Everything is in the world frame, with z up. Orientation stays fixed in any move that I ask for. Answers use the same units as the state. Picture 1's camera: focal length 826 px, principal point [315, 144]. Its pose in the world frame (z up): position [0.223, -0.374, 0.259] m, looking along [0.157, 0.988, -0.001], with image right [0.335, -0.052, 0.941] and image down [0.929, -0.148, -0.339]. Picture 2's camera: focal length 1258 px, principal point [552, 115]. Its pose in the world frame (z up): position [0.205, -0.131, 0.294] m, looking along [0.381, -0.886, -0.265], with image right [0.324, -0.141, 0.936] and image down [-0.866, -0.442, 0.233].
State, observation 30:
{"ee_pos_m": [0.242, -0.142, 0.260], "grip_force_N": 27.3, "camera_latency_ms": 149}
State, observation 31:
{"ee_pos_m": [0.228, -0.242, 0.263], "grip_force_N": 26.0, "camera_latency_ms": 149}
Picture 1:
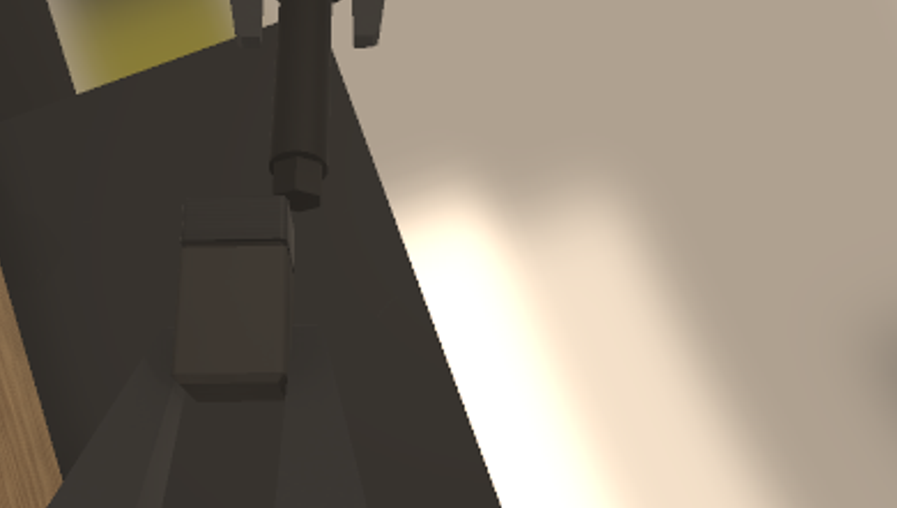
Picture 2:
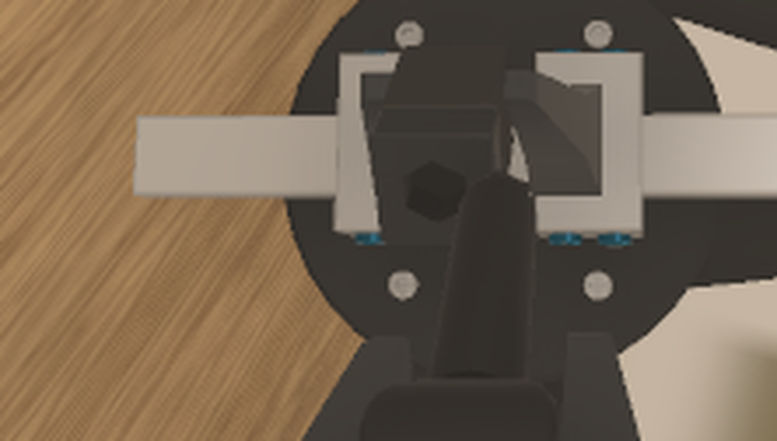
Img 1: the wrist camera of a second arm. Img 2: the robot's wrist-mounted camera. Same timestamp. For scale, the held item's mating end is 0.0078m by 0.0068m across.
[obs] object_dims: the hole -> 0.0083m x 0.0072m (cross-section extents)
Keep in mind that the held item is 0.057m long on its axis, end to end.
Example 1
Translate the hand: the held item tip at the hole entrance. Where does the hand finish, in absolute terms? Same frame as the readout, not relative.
[0.227, -0.243, 0.255]
